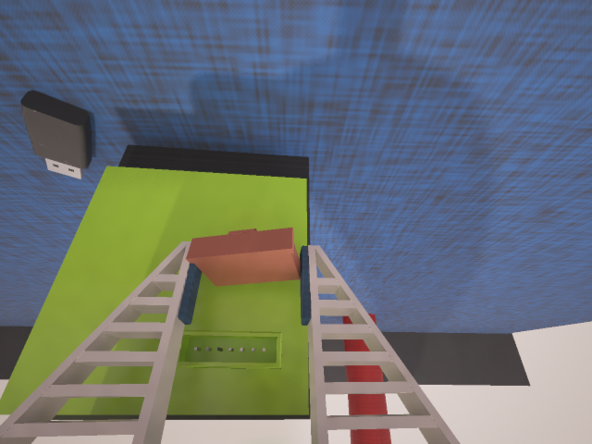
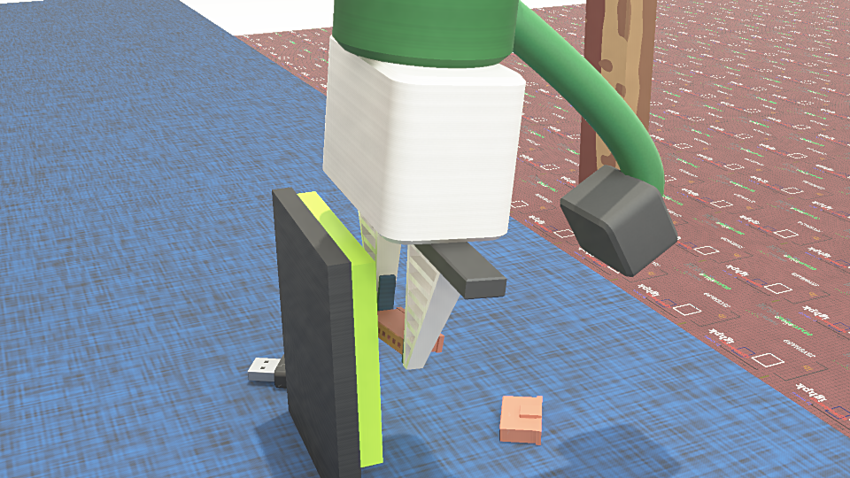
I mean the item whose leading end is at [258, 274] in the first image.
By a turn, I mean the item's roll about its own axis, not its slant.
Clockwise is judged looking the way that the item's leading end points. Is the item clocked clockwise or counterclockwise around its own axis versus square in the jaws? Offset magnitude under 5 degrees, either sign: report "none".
none
